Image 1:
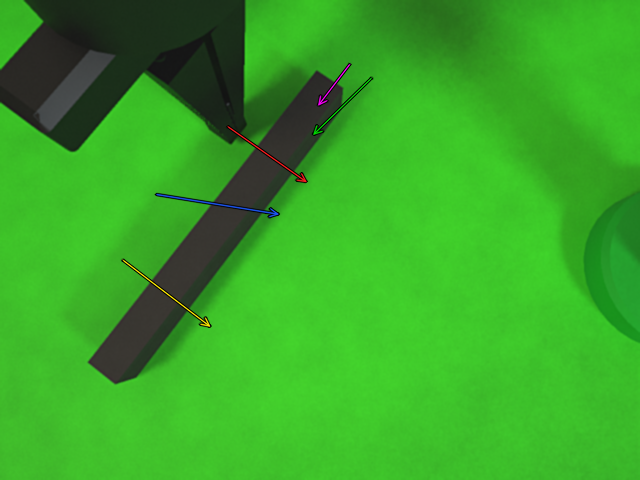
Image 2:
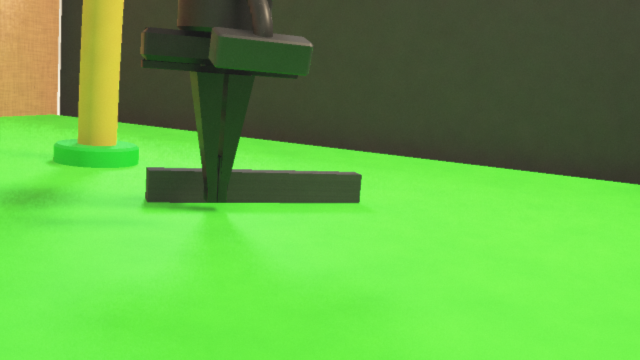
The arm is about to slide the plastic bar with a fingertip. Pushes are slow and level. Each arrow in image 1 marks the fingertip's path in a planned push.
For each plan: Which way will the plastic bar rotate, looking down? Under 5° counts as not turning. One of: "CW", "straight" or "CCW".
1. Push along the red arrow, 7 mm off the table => CW
